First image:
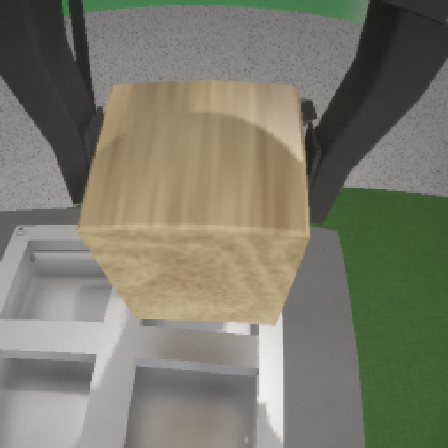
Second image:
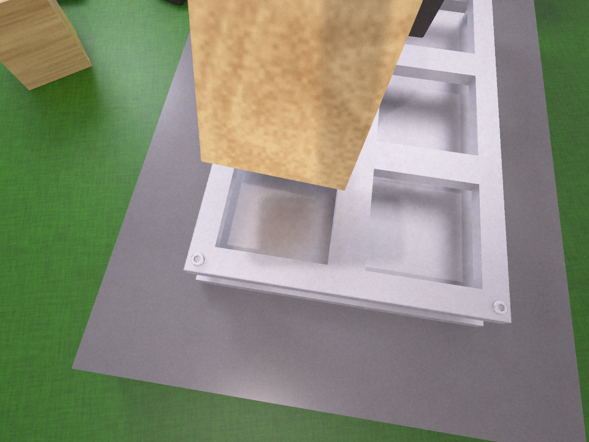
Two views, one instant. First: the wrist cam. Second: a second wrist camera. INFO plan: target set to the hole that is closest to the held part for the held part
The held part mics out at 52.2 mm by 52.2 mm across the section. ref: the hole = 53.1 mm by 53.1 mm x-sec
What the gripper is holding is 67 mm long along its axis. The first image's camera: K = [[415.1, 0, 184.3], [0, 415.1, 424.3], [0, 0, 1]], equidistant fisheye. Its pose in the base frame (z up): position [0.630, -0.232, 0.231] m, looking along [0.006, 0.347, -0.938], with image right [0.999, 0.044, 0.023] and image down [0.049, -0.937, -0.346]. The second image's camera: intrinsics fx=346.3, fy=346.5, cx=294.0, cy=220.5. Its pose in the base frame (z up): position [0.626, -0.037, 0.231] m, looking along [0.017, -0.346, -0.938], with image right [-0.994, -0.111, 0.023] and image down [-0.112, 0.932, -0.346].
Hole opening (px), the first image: [203, 284]
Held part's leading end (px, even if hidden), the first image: [208, 258]
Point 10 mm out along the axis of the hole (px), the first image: [204, 270]
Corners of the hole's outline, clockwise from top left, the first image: [155, 242], [257, 251], [258, 335], [139, 325]
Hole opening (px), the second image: [281, 203]
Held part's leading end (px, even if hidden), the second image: [284, 132]
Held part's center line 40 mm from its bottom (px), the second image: [300, 31]
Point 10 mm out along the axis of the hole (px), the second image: [281, 194]
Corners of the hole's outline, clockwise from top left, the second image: [239, 148], [341, 163], [328, 264], [214, 246]
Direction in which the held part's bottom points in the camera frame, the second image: [-0.15, 0.59, 0.80]
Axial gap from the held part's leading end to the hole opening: 35 mm
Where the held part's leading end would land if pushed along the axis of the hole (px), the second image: [284, 173]
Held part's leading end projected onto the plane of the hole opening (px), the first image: [203, 311]
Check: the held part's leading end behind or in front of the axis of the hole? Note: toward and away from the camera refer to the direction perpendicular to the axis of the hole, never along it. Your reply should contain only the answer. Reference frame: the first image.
In front
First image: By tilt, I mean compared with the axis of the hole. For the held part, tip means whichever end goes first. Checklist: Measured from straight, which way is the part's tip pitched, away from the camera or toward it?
The tip is pitched 17° away from the camera.
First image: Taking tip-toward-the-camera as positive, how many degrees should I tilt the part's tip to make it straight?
17 degrees
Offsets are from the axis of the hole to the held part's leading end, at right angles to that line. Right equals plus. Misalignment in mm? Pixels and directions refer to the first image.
1 mm
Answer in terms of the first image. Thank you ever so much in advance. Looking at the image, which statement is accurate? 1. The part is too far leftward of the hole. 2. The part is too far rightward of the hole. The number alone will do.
2
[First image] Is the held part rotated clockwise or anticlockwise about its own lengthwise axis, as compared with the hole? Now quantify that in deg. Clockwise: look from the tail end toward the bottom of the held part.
0 deg
